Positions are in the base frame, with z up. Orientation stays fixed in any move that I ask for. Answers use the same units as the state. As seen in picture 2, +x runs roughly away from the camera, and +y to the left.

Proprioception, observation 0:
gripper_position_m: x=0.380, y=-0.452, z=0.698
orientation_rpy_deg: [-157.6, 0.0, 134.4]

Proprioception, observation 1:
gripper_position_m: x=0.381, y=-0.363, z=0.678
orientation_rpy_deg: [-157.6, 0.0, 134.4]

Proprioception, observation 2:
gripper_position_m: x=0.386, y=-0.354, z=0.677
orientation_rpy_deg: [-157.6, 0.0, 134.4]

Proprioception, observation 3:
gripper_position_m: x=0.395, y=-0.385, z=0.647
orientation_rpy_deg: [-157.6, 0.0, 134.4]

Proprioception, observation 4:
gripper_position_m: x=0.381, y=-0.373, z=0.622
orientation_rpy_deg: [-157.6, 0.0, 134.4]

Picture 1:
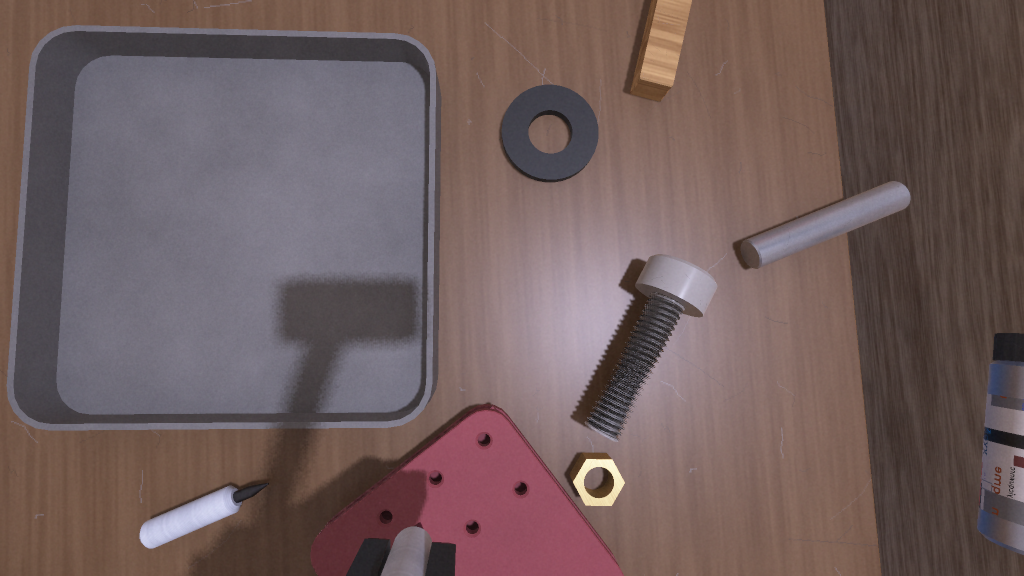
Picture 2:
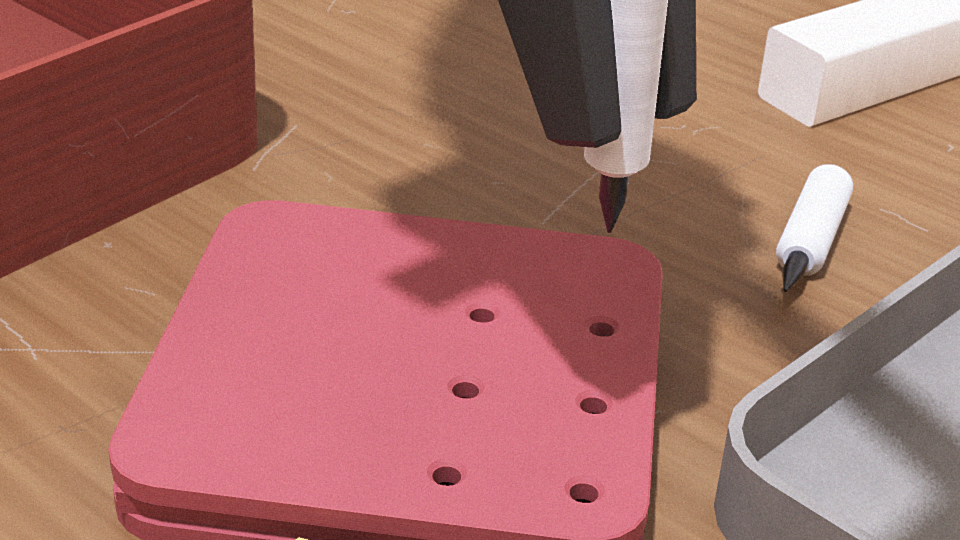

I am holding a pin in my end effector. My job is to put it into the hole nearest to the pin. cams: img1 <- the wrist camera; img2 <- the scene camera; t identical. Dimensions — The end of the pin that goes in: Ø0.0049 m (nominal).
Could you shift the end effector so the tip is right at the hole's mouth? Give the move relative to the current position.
x=-0.001, y=-0.001, z=-0.039
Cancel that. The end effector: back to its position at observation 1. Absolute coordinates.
x=0.381, y=-0.363, z=0.678
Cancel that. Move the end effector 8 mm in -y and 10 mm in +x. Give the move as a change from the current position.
x=0.010, y=-0.008, z=0.000
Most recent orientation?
[-157.6, 0.0, 134.4]
